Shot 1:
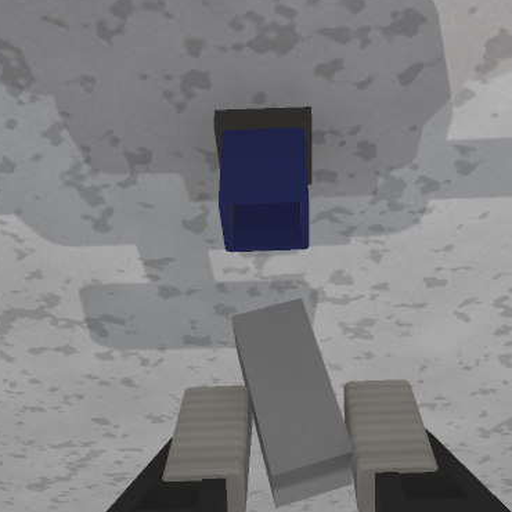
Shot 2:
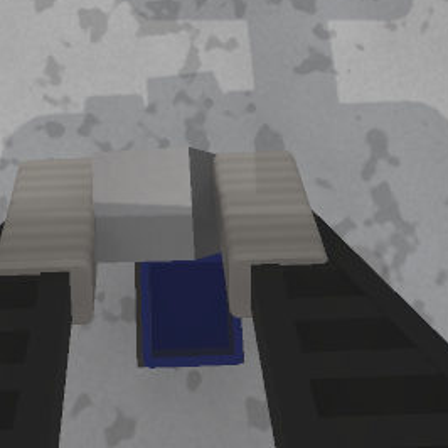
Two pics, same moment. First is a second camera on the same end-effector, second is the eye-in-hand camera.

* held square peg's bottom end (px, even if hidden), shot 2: x=189, y=203
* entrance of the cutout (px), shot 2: x=191, y=308

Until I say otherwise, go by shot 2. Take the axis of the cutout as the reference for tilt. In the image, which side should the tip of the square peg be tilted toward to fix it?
Left

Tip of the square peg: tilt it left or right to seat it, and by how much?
Left by 14°
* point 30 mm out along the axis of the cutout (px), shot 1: x=266, y=395

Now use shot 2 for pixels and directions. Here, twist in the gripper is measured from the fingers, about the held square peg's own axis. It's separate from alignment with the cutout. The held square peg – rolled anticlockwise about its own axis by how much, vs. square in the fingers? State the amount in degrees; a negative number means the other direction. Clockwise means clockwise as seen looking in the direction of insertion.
0
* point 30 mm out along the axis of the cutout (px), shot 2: x=199, y=320
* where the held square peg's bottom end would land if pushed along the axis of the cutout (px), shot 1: x=268, y=270
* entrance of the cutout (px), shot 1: x=265, y=225
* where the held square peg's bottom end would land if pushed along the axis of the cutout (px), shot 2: x=186, y=208
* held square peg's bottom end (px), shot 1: x=268, y=326
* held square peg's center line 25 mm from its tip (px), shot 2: x=145, y=204

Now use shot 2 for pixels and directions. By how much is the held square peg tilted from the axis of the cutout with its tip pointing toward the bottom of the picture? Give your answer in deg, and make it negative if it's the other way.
-3

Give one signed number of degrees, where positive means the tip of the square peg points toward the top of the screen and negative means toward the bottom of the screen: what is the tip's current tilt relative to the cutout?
3
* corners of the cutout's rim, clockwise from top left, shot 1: x=226, y=204, x=301, y=202, x=302, y=245, x=232, y=248
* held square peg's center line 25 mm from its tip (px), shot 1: x=310, y=467

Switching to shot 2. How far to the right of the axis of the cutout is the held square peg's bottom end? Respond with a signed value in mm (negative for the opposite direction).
0

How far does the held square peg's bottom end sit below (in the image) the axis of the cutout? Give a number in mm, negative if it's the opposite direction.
-14

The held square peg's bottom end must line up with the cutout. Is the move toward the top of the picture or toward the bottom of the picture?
down
